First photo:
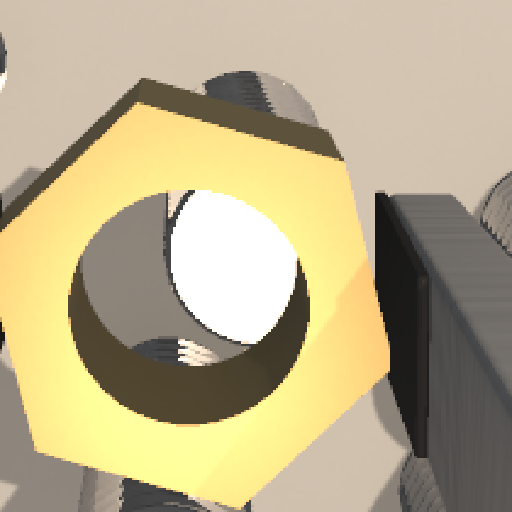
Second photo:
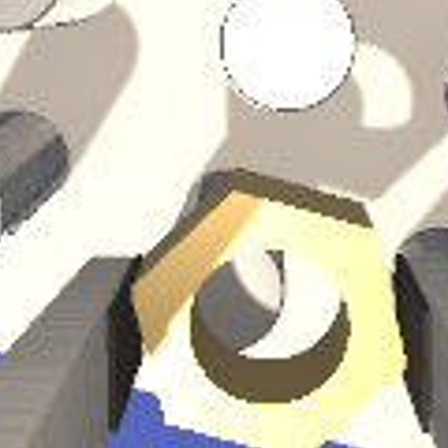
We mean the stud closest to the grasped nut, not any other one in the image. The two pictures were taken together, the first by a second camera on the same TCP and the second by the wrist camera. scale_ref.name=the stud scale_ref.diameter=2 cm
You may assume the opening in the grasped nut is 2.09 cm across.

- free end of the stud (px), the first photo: x=263, y=254
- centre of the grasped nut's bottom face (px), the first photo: x=189, y=261
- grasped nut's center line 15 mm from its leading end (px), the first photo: x=188, y=302
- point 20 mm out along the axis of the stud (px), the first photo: x=274, y=317
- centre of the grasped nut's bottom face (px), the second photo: x=268, y=289
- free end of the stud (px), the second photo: x=218, y=291
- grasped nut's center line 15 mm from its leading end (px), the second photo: x=269, y=323
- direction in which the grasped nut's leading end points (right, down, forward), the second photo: [0.00, -0.17, 0.99]
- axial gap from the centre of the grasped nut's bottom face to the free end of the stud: 0.7 mm
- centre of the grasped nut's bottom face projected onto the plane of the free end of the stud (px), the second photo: x=268, y=288
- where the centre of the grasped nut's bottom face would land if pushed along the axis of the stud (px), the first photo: x=189, y=259
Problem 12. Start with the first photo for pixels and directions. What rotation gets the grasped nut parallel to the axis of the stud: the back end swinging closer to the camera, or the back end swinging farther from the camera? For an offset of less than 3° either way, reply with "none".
none
